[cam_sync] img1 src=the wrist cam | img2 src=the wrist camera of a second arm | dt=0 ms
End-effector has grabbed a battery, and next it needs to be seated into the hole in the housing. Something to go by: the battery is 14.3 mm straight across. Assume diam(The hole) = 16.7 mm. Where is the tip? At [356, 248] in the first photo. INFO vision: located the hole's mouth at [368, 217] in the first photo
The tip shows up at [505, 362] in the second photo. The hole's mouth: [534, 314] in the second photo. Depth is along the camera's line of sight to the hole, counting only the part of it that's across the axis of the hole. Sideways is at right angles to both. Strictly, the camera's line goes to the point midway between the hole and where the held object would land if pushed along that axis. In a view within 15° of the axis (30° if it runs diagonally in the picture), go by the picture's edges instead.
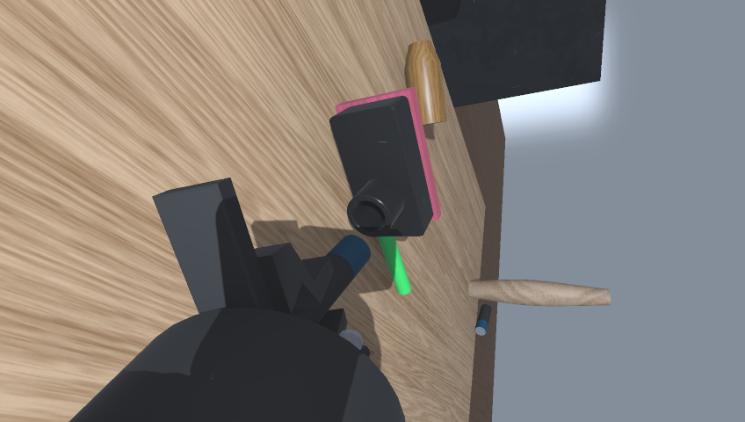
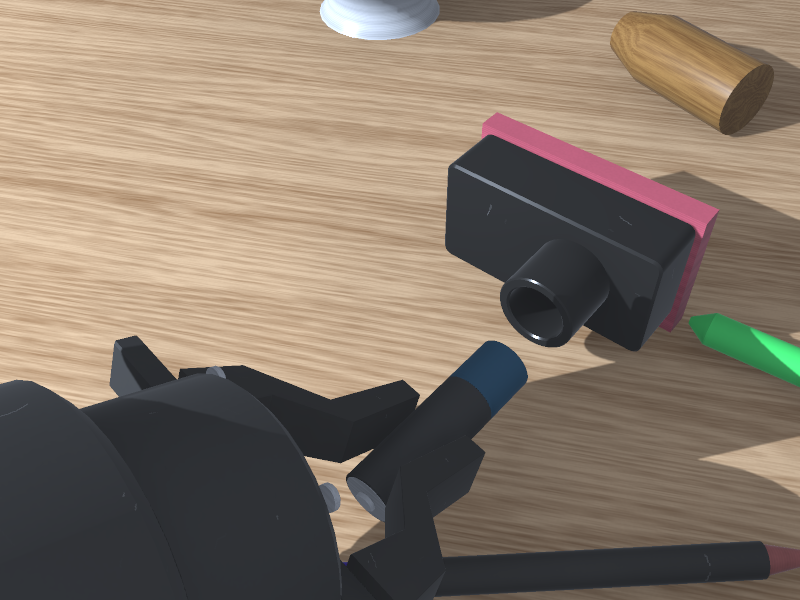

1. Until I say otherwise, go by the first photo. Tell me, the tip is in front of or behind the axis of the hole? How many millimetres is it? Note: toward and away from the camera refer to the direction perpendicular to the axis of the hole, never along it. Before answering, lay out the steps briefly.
The first photo: tip at [356, 248], hole at [368, 217]
The second photo: tip at [505, 362], hole at [534, 314]
Let g be the gap along the axis, d the offset away from the first photo's camera, and s the offset to the right in the first photo
s ≈ 4.2 mm
In the first photo it looks 13.7 mm out along the axis: 0.64 g + 0.77 d - 0.02 s = 13.7
In the second photo it looks 3.1 mm across the axis (right is positive): 0.91 d + 0.41 s = 3.1
Solving: g = 19.7 mm, d = 1.5 mm
Final answer: 1.5 mm behind
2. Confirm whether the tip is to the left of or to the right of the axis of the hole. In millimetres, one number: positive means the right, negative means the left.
+4.2
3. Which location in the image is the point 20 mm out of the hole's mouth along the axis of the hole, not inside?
[349, 241]
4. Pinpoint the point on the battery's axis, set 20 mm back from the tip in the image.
[330, 277]
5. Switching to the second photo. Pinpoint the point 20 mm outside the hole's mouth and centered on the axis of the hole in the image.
[490, 359]
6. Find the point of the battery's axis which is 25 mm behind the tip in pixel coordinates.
[440, 427]
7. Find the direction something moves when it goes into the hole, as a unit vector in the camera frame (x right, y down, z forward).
[0.63, -0.57, 0.53]
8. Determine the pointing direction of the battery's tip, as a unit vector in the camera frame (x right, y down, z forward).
[0.67, -0.57, 0.47]
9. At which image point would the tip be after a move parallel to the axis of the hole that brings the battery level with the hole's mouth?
[548, 316]
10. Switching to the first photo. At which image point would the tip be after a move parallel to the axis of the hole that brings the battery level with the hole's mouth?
[374, 224]
